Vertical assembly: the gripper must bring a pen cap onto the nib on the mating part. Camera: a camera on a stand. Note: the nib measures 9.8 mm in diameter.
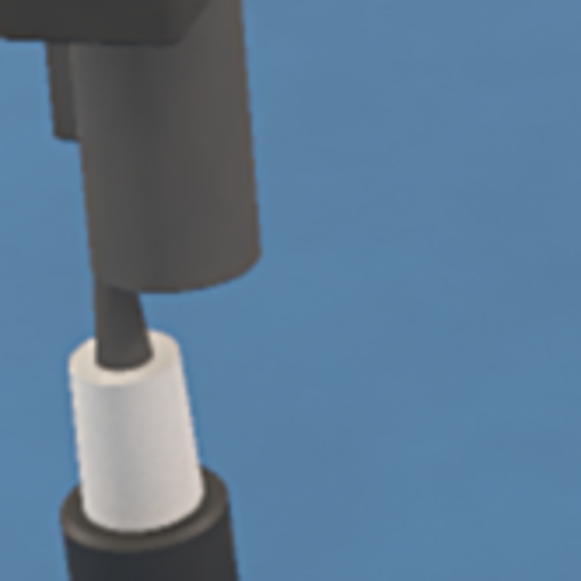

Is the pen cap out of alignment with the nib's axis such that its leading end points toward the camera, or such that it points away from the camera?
toward

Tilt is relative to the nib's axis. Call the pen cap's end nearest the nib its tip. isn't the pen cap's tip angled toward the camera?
yes

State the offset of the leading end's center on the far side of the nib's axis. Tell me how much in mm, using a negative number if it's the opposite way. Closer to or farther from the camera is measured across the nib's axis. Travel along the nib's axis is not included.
-3.6

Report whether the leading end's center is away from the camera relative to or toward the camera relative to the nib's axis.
toward

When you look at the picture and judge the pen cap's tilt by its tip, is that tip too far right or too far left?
The tip is too far left.

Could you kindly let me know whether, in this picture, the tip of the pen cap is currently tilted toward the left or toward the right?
The tip is tilted toward the left.

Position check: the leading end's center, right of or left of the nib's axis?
right

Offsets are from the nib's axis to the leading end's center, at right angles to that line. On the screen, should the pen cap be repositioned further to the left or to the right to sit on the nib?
It should be repositioned further to the left.
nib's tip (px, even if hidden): (111, 260)
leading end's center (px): (176, 262)
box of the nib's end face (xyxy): [93, 251, 129, 269]
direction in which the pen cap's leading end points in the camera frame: [0.06, 0.96, 0.28]

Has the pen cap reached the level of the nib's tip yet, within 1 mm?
yes
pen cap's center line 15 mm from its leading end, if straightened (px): (154, 91)
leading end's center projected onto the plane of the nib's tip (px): (177, 271)
